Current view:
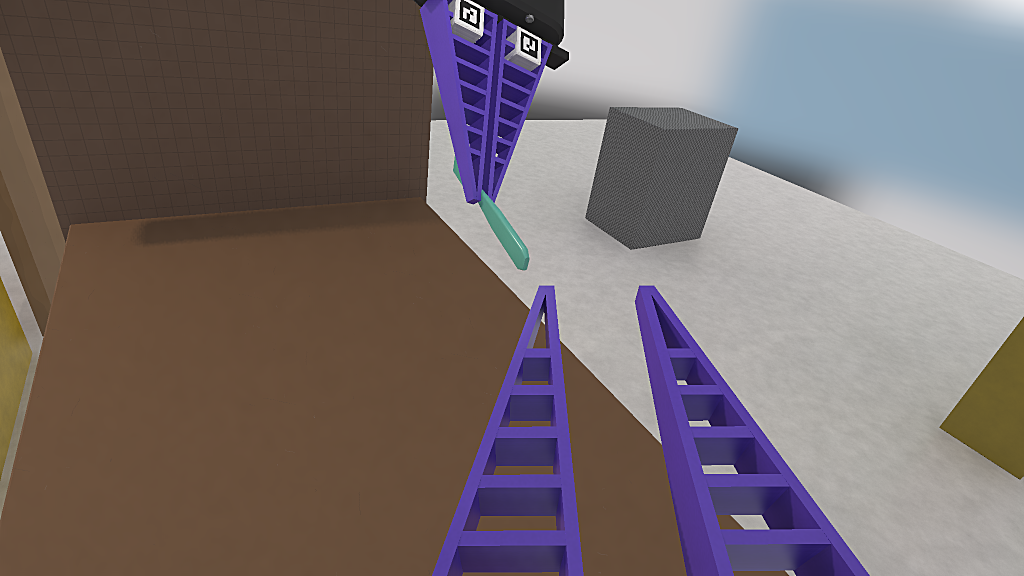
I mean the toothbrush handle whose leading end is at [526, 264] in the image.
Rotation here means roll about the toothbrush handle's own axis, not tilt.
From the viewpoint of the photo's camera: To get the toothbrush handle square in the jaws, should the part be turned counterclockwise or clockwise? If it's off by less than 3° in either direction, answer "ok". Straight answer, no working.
clockwise
